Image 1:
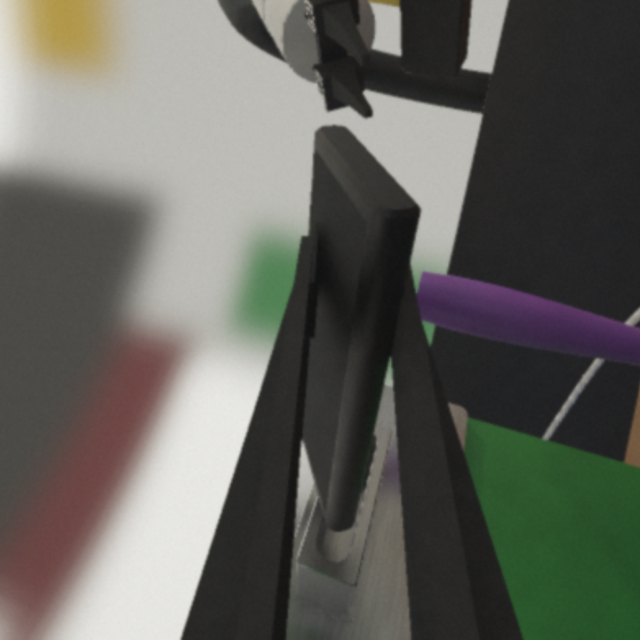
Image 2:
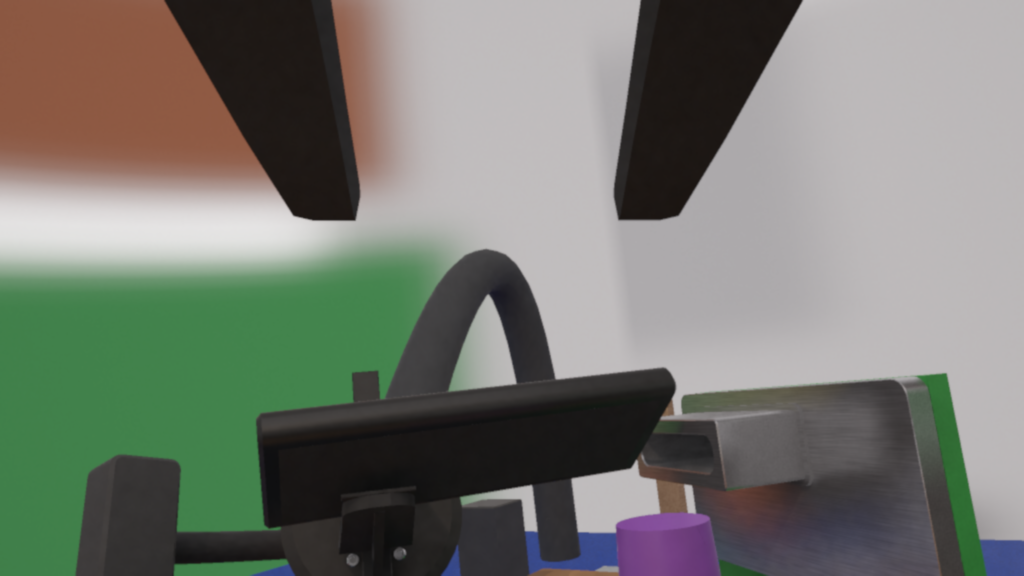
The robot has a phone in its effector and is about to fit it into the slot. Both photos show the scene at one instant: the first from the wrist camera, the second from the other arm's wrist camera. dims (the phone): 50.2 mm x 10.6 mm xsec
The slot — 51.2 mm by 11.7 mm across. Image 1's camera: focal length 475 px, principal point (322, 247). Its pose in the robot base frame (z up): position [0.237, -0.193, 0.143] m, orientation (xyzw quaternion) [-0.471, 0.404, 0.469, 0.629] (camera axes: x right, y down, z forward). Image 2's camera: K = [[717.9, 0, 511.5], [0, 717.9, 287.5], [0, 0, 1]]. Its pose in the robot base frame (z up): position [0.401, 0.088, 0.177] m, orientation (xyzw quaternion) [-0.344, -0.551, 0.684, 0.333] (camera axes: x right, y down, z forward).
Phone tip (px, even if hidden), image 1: (322, 465)
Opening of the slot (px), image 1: (349, 488)
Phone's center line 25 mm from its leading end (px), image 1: (328, 424)
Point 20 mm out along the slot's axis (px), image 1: (353, 460)
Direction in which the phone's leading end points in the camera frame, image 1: [-0.07, 0.83, 0.55]
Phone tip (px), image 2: (648, 420)
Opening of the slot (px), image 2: (673, 451)
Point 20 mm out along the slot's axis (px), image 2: (619, 458)
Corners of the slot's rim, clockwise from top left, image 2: (638, 433), (709, 435), (715, 474), (642, 464)
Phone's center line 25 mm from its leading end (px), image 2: (581, 429)
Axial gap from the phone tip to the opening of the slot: 0.0080 m
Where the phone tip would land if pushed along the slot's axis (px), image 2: (669, 417)
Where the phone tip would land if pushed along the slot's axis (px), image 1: (322, 476)

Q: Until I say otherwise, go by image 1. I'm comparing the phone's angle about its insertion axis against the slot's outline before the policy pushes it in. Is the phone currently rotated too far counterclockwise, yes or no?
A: Yes.

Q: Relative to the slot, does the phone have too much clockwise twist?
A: No.

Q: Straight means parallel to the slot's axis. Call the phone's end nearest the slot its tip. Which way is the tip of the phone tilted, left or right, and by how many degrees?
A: Left, 2 degrees

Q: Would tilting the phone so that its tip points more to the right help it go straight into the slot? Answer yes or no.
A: yes

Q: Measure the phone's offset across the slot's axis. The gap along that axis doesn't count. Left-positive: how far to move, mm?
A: -10.9 mm

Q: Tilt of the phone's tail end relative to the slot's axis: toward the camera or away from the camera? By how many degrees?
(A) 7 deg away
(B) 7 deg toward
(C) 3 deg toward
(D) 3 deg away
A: D

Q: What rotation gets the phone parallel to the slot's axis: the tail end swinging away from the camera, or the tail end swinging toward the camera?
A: Toward

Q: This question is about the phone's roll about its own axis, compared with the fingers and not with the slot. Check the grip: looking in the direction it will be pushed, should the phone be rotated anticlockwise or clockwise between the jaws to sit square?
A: It should be rotated clockwise between the jaws.

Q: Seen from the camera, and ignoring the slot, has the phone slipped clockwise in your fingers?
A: No

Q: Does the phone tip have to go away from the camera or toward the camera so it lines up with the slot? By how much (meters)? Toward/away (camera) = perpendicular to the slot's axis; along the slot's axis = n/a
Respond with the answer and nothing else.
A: 0.0032 m toward
